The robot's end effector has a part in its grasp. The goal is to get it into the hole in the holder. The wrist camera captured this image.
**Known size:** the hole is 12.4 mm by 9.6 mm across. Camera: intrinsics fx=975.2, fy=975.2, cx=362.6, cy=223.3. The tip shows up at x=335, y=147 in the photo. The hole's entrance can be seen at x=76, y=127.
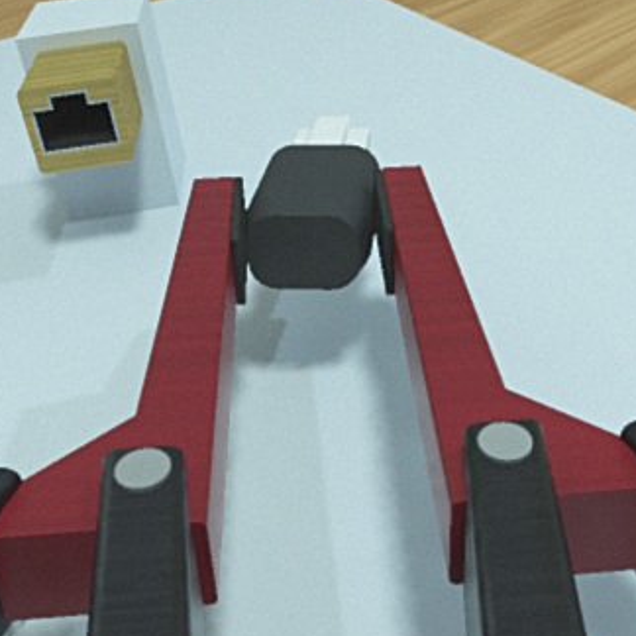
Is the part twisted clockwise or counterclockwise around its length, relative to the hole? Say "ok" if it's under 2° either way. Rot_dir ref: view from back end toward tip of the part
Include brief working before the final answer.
Across its tip, its midline runs from x=300, y=147 to x=370, y=147
Matched to the hole, that would run from x=301, y=149 to x=369, y=144
So it's rolled about 5° clockwise
Answer: Clockwise
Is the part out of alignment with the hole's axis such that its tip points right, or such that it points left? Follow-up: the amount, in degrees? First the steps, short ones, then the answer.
Tip at x=335, y=147
30 mm back along its center line: x=312, y=222
If it were straight, that would be at x=353, y=238
The difference has a component of 42.5 px left
At about 7.11 px/mm, that's 42.5 / 7.11 = 6.0 mm
Its back end leans asin(6.0 / 30) = 12° that way, so its tip points right
Answer: Right, 12°
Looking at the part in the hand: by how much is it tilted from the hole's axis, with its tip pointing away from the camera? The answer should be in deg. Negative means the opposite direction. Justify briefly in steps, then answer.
Tip at x=335, y=147
30 mm back along its center line: x=312, y=222
If it were straight, that would be at x=353, y=238
The difference has a component of 10.2 px closer to the camera
At about 6.27 px/mm, that's 10.2 / 6.27 = 1.6 mm
Its back end leans asin(1.6 / 30) = 3° that way, so its tip points farther from the camera
Answer: 3
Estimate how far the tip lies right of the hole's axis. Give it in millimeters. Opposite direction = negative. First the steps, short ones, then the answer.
Tip at x=335, y=147, hole at x=76, y=127
Gap along the axis ≈ 7.9 mm
Pushed straight in, it lands at x=331, y=127
Its miss has a component of 254.6 px right
Scale that way ≈ 5.93 px/mm
Offset = 254.6 / 5.93 = 42.9 mm
Answer: 42.9
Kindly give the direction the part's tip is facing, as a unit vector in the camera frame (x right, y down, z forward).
[0.08, -0.42, 0.90]
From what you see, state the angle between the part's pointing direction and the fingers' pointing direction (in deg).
10°
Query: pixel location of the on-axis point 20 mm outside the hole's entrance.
x=56, y=181
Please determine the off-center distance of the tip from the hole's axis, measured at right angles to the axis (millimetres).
43.1 mm
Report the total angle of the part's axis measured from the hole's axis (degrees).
12°
